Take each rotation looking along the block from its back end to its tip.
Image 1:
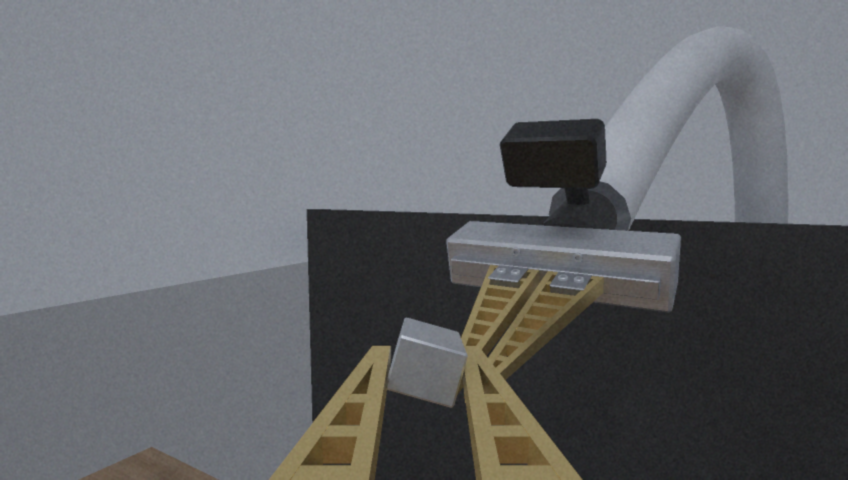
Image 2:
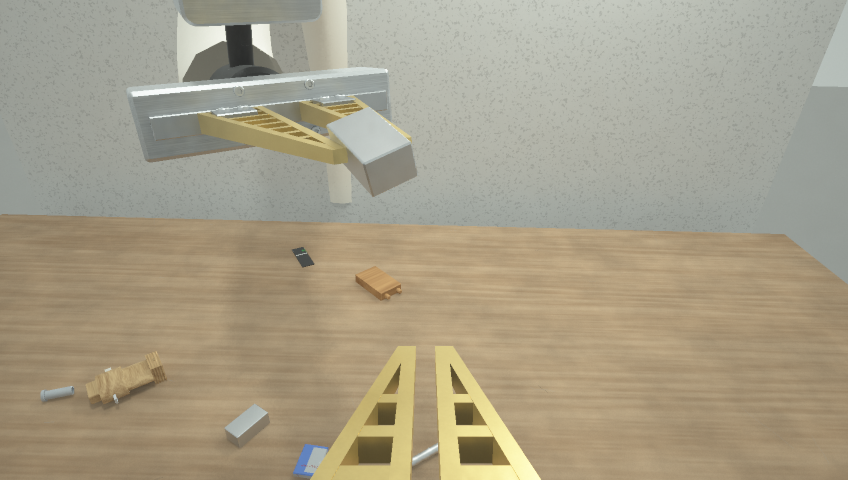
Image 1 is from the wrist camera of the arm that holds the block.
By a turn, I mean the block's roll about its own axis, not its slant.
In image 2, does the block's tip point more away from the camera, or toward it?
Toward
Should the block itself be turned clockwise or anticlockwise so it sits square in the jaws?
Anticlockwise
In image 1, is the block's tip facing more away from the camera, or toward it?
Away
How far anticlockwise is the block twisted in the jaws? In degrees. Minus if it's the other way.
-16
